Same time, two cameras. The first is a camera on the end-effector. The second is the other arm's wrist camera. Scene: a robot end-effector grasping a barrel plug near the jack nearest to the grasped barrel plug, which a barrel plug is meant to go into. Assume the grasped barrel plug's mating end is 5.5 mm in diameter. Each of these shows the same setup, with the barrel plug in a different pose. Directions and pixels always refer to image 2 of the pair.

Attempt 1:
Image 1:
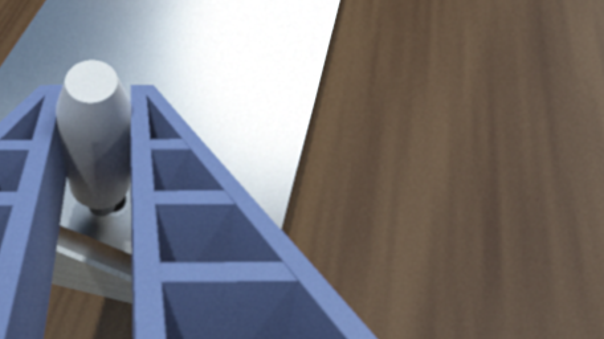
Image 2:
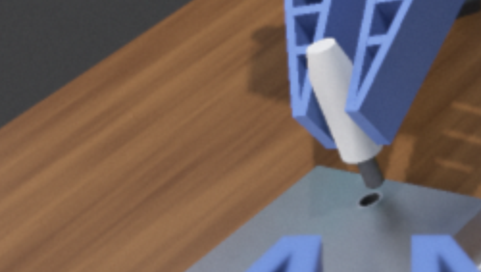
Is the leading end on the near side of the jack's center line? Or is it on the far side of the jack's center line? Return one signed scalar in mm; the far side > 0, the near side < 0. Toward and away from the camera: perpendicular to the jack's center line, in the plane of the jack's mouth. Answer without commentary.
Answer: +0.9
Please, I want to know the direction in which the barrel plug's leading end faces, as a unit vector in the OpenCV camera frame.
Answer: [0.29, 0.79, 0.54]
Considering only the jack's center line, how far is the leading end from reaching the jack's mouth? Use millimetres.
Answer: 2.8 mm

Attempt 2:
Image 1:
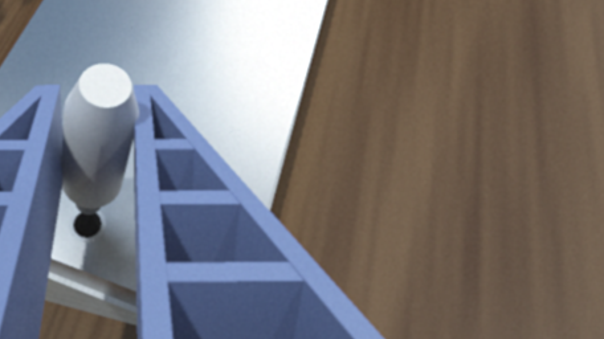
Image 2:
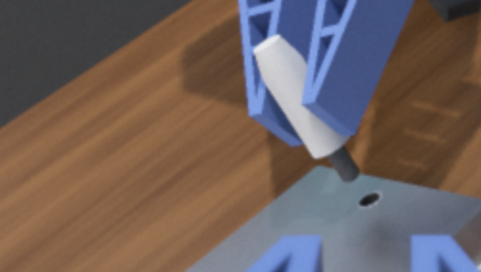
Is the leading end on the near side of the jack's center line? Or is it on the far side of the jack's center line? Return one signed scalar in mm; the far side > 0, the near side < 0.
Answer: -0.4
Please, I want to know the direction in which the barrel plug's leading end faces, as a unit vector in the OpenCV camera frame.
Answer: [0.47, 0.77, 0.43]
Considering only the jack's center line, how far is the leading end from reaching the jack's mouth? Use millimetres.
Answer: 8.2 mm

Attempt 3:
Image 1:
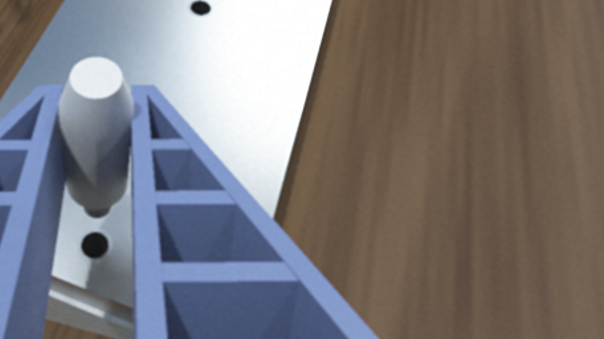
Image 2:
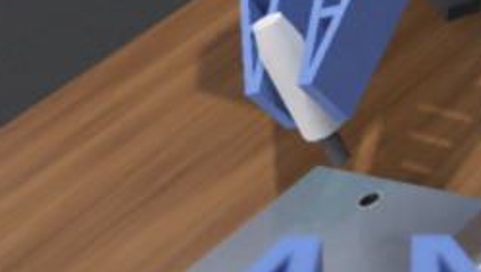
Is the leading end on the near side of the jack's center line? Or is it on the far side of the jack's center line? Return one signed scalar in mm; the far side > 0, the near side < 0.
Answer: -1.3
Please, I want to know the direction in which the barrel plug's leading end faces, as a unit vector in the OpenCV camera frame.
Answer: [0.38, 0.77, 0.51]
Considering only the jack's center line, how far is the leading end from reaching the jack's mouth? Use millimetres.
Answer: 14.1 mm

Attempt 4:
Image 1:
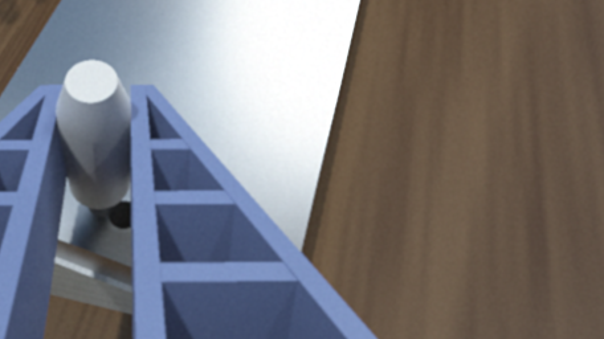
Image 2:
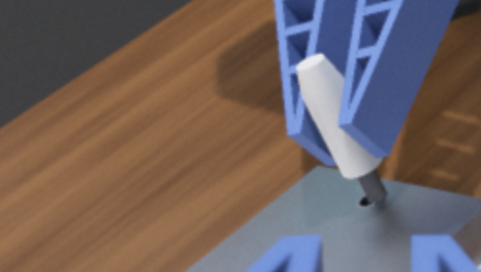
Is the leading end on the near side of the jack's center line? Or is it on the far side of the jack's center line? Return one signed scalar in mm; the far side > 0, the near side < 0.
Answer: -3.9
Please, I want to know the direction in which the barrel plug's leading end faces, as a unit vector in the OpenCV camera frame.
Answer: [0.38, 0.78, 0.49]
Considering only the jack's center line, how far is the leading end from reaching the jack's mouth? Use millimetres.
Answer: 1.0 mm

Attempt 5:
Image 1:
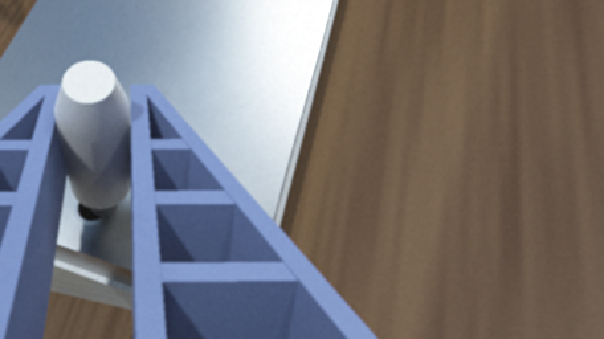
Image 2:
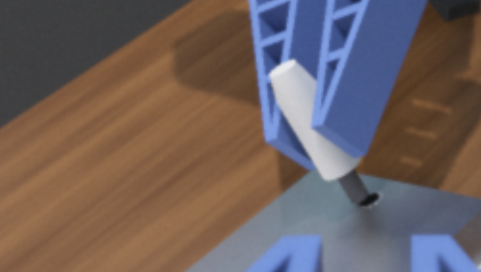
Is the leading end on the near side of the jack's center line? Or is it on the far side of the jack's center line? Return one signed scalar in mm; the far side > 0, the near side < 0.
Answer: +1.4
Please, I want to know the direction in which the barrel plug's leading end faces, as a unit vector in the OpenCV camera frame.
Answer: [0.44, 0.77, 0.46]
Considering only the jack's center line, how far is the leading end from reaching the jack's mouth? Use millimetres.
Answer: 0.4 mm
